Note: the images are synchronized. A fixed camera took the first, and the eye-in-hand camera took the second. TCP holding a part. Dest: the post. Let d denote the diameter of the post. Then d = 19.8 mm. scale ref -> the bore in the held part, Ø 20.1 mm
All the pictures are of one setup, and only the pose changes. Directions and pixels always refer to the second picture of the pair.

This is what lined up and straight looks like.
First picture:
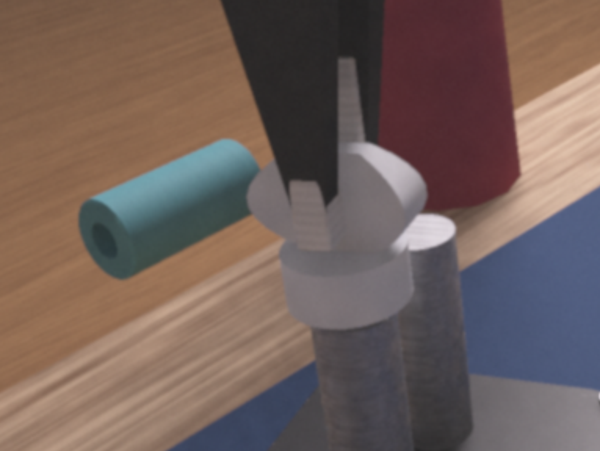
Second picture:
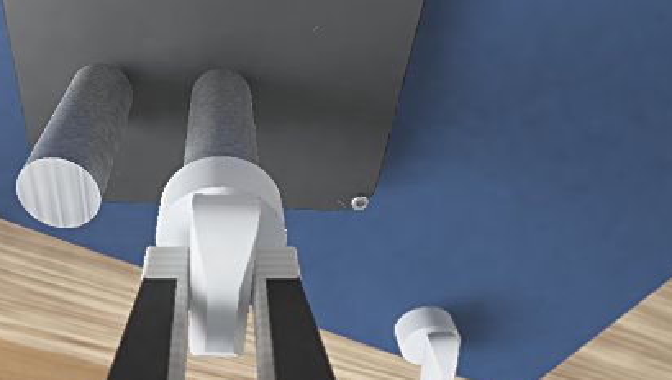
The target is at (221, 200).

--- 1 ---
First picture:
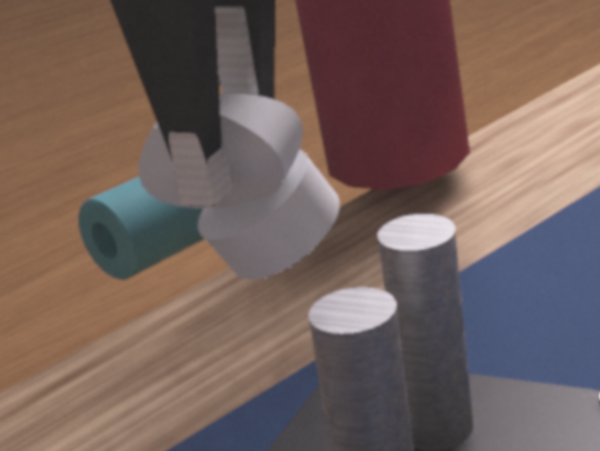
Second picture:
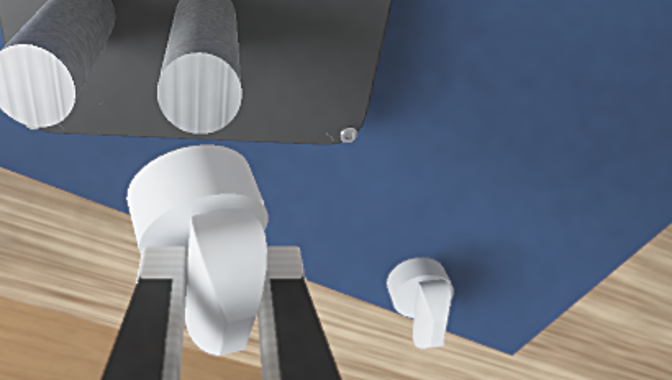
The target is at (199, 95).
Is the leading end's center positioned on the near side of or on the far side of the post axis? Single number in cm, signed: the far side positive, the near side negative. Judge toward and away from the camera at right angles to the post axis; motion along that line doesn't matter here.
1.47
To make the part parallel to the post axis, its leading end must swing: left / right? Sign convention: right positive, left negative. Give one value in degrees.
18
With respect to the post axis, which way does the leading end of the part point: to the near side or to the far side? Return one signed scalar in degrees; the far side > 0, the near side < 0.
-20
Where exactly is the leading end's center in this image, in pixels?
(189, 187)
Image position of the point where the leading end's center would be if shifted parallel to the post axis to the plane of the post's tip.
(192, 151)
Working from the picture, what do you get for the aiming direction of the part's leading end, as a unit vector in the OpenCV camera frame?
[-0.27, -0.83, 0.49]

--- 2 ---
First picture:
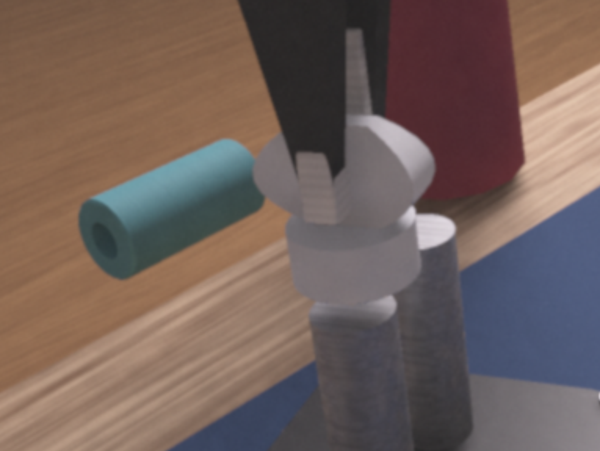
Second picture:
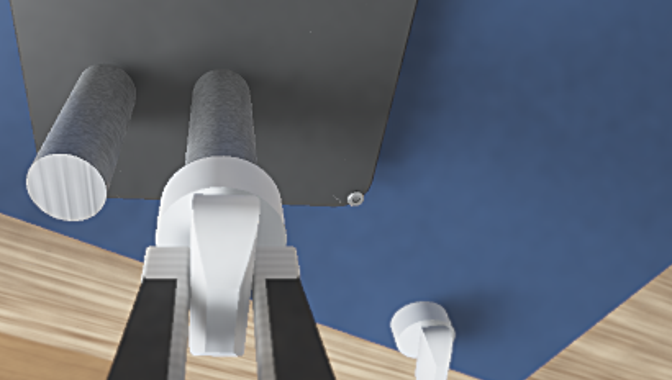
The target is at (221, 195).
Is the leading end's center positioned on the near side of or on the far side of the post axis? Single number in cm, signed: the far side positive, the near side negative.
-0.24
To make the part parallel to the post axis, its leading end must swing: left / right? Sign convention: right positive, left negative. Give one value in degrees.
0
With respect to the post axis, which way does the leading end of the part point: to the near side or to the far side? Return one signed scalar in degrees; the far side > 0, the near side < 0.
0
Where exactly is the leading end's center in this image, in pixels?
(221, 208)
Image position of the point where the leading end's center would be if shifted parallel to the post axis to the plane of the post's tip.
(221, 186)
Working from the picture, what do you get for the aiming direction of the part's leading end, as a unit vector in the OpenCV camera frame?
[0.00, -0.62, 0.79]

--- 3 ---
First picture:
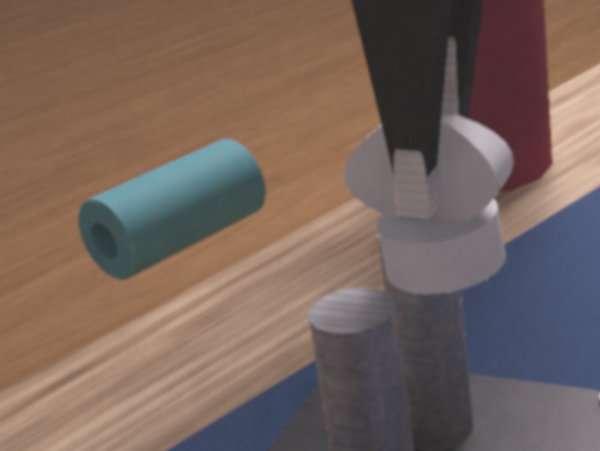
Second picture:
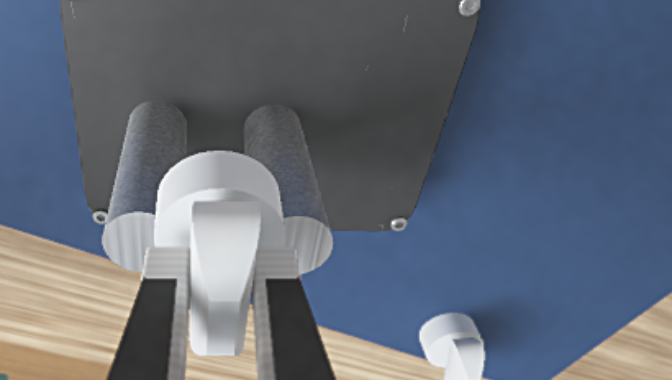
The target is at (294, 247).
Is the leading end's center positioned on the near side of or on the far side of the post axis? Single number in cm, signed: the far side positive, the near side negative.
-1.89
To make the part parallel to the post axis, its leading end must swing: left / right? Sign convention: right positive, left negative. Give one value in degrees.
-1
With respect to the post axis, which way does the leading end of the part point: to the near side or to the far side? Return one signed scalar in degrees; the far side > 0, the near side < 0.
-5
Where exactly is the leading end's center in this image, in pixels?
(218, 200)
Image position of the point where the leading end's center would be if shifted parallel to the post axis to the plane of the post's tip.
(218, 195)
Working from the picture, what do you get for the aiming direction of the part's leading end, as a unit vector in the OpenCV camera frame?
[-0.02, -0.71, 0.71]

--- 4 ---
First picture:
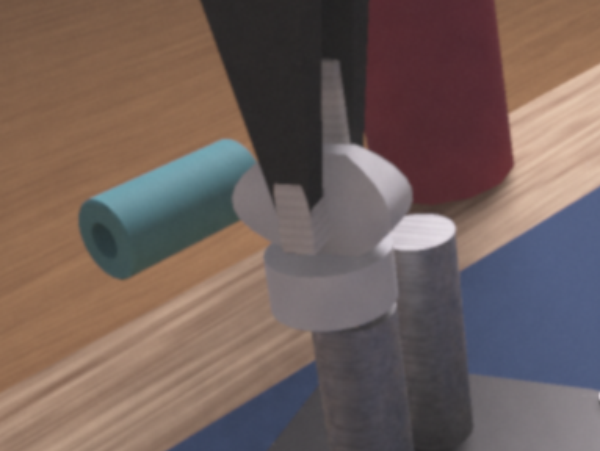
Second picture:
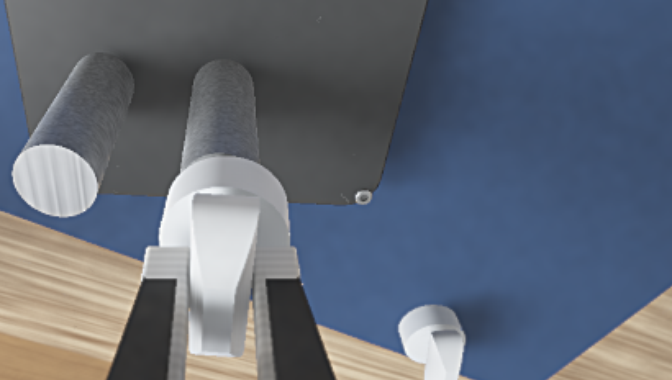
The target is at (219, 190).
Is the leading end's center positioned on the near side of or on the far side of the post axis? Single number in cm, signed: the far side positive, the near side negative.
0.31
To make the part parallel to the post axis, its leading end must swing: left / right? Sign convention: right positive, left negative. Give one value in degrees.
-2
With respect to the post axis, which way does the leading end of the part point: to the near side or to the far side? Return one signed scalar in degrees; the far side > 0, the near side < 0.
0
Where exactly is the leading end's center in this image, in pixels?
(227, 208)
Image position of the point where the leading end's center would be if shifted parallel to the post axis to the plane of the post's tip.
(227, 201)
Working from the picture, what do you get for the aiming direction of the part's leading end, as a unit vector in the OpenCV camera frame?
[0.06, -0.62, 0.79]
